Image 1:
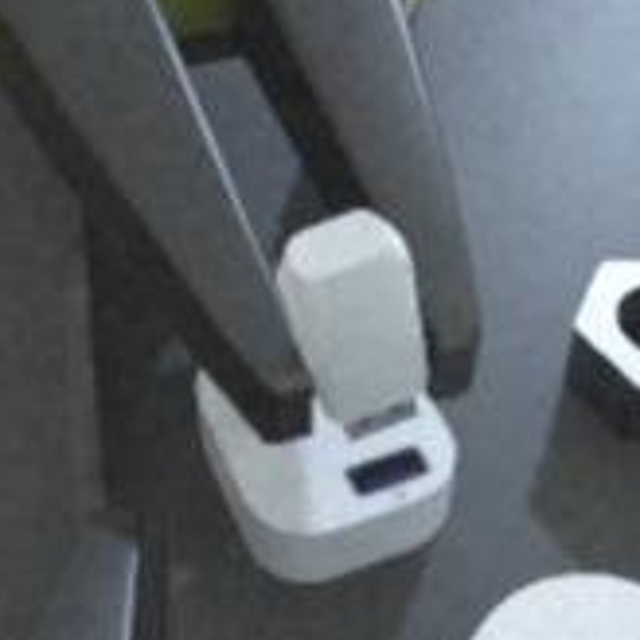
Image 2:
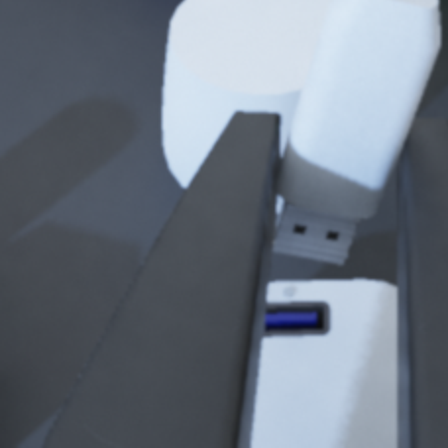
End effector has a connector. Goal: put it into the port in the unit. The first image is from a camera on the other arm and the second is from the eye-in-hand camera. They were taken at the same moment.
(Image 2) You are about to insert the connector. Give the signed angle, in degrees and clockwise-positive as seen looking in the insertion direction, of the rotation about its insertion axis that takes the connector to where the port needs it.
-4°
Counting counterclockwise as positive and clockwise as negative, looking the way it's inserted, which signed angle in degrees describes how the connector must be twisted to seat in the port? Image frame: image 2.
4°
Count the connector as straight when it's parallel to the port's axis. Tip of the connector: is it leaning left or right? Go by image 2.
Left.
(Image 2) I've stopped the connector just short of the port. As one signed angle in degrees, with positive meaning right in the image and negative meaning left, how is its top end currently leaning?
13°
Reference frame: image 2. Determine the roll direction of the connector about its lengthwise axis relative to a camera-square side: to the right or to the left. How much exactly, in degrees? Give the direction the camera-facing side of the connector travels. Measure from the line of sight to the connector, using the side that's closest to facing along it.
11° right
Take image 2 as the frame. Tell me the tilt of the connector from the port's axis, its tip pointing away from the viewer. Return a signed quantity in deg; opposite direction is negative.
-9
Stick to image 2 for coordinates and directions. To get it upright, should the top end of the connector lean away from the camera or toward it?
toward
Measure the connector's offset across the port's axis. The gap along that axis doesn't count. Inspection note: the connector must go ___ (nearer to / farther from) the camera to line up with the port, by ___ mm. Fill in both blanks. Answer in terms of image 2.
Nearer to, 1.3 mm
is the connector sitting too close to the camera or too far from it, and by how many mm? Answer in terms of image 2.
too far from the camera, 1.3 mm
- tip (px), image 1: (379, 418)
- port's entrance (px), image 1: (387, 471)
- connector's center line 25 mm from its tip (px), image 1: (361, 343)
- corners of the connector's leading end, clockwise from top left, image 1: (339, 420), (409, 392), (420, 416), (349, 444)
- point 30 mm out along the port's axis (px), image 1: (396, 354)
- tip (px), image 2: (307, 249)
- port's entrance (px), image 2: (288, 318)
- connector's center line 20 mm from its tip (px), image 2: (340, 153)
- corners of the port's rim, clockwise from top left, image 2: (252, 307), (324, 305), (324, 330), (251, 332)
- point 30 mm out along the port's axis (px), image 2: (291, 204)
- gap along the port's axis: 17.3 mm
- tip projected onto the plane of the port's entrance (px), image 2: (304, 312)
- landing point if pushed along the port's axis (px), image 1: (375, 481)
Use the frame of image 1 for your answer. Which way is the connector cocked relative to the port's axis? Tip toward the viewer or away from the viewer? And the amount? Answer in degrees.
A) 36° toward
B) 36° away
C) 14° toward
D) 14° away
D
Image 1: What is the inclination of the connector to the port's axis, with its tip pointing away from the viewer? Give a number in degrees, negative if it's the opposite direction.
14
